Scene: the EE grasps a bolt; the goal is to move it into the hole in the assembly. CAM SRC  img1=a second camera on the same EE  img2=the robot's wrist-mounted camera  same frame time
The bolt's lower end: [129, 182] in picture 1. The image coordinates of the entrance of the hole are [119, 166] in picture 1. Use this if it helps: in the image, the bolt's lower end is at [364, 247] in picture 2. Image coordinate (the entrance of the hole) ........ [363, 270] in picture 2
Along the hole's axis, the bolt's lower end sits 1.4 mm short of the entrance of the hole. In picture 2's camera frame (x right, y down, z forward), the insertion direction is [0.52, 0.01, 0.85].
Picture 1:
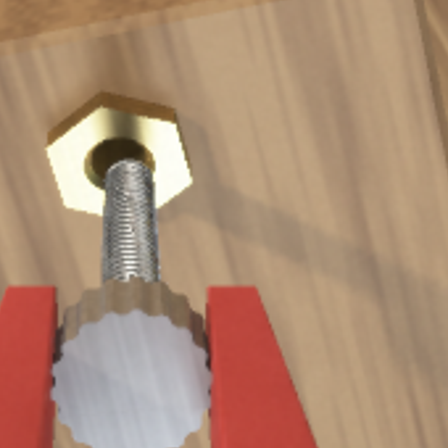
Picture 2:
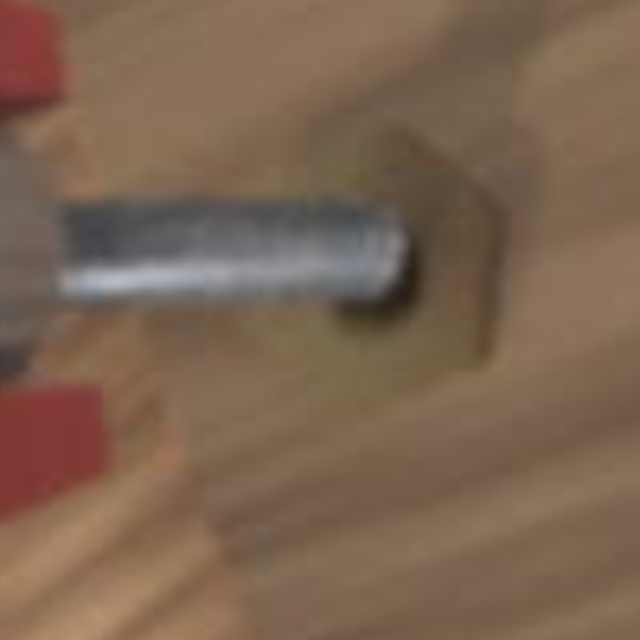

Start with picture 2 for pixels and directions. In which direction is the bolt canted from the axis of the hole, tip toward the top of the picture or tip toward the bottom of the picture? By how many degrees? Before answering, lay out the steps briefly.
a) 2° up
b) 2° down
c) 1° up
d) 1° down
Tip at [364, 247]
20 mm back along its center line: [70, 254]
If it were straight, that would be at [170, 240]
The difference has a component of 16.3 px toward the bottom of the picture
At about 23.6 px/mm, that's 16.3 / 23.6 = 0.7 mm
Its rear end leans asin(0.7 / 20) = 2° that way, so its tip points toward the top of the picture
Final answer: a
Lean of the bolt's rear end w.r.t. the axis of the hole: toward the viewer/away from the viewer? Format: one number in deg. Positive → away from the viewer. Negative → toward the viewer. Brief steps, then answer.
If it were straight, the bolt would be seen about 24° from end-on
It's seen about 39° from end-on
Its rear end leans 39 - 24 = 15° away from the viewer, so its tip points toward the viewer
Final answer: 15
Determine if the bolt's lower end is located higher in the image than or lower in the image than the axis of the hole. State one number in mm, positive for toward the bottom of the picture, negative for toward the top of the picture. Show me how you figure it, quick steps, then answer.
Tip at [364, 247], hole at [363, 270]
Gap along the axis ≈ 1.4 mm
Pushed straight in, it lands at [375, 248]
Its miss has a component of 22.3 px toward the top of the picture
Scale that way ≈ 20.62 px/mm
Offset = 22.3 / 20.62 = 1.1 mm
Final answer: -1.1
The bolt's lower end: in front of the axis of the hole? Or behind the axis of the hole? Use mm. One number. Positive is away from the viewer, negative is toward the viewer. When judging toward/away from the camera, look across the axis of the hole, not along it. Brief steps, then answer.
Picture 2: tip at [364, 247], hole at [363, 270]
Picture 1: tip at [129, 182], hole at [119, 166]
Let g be the gap along the axis, d the offset away from picture 2's camera, and s the offset downward in picture 2
s ≈ -1.1 mm
In picture 2 it looks 0.0 mm out along the axis: 0.41 g + 0.91 d + 0.01 s = 0.0
In picture 1 it looks 1.5 mm out along the axis: 0.67 g - 0.74 d - 0.11 s = 1.5
Solving: g = 1.4 mm, d = -0.6 mm
Final answer: -0.6
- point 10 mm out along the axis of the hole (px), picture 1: [118, 245]
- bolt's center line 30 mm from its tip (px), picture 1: [132, 382]
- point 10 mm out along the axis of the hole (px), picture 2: [274, 268]
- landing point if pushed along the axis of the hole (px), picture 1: [129, 172]
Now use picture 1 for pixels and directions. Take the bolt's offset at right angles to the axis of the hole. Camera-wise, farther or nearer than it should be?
Farther
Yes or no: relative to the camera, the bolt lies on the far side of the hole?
Yes
